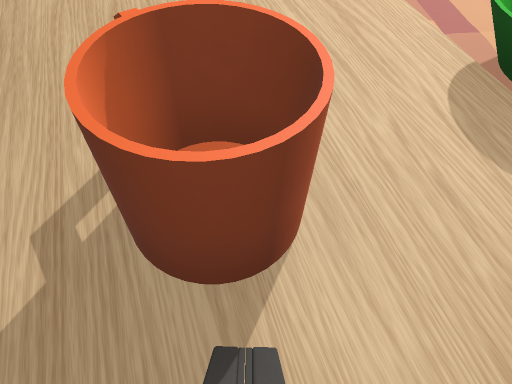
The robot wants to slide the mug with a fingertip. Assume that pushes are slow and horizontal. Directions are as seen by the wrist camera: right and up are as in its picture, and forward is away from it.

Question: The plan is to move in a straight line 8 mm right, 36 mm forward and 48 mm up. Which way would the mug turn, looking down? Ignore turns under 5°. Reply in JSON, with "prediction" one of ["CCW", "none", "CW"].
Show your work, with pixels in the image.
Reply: The push goes from (245, 360) to (265, 218).
In the image, it goes mostly up.
The center of mass is at (205, 151). Projected to the push's height, it's at (209, 183).
The push's line passes right of the center of mass.
Pushing up, right of the center of mass, turns it counterclockwise.
Answer: {"prediction": "CCW"}

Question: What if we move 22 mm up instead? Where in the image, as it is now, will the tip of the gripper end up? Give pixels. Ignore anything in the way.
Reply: (245, 297)

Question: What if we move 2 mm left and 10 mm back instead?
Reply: (238, 375)
